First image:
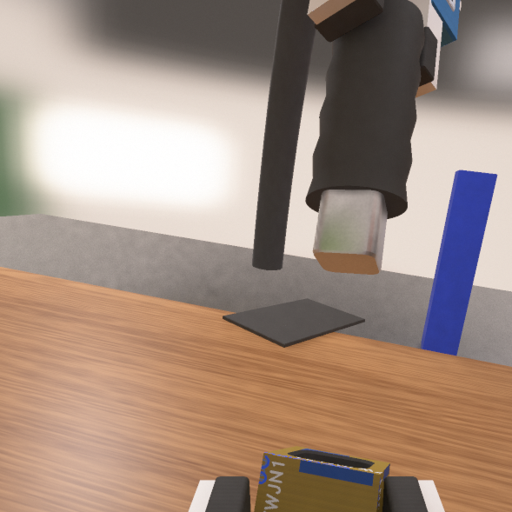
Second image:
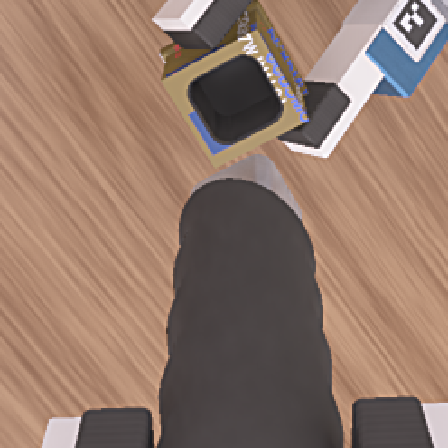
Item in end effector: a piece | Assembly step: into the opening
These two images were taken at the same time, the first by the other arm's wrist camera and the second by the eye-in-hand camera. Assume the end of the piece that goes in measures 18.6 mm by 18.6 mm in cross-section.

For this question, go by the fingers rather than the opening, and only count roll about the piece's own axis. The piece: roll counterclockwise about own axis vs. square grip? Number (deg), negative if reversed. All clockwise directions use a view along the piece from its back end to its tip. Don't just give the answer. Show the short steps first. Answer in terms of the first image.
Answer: Across its tip, its midline runs from (318, 262) to (377, 265)
Square in the fingers, that would run from (324, 266) to (372, 260)
So it's rolled about 27° counterclockwise
Answer: 27

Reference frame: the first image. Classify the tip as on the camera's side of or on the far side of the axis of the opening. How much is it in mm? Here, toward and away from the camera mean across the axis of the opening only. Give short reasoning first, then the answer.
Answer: The first image: tip at (347, 264), opening at (332, 458)
The second image: tip at (246, 203), opening at (235, 100)
Let g be the gap along the axis, d the offset away from the first image's camera, and s the offset to the right in the first image
s ≈ -2.9 mm
In the first image it looks 53.7 mm out along the axis: 0.99 g + 0.11 d = 53.7
In the second image it looks 2.0 mm across the axis (right is positive): -0.76 d - 0.64 s = 2.0
Solving: g = 54.3 mm, d = -0.2 mm
Answer: Camera's side, 0.2 mm

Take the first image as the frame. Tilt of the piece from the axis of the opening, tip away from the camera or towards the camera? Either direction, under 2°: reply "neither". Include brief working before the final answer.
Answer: If it were straight, the piece would be seen about 108° from end-on
It's seen about 109° from end-on
Its back end leans 109 - 108 = 1° away from the camera, so its tip points towards the camera
Answer: neither

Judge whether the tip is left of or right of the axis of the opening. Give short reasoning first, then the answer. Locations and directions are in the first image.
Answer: Tip at (347, 264), opening at (332, 458)
Gap along the axis ≈ 54.0 mm
Pushed straight in, it lands at (321, 456)
Its miss has a component of 10.8 px left
Scale that way ≈ 3.79 px/mm
Offset = 10.8 / 3.79 = 2.8 mm
Answer: Left
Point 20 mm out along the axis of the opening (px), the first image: (342, 382)
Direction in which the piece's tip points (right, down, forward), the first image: [-0.14, 0.96, -0.24]
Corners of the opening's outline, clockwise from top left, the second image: (183, 86), (250, 51), (286, 114), (221, 148)
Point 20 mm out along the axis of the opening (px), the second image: (235, 130)
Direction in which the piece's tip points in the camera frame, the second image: [-0.04, -0.30, 0.95]
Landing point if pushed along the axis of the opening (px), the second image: (243, 108)

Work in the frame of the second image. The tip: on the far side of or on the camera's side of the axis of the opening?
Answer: Far side

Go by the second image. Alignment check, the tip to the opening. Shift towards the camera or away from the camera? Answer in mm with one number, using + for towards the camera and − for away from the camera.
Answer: 2.1
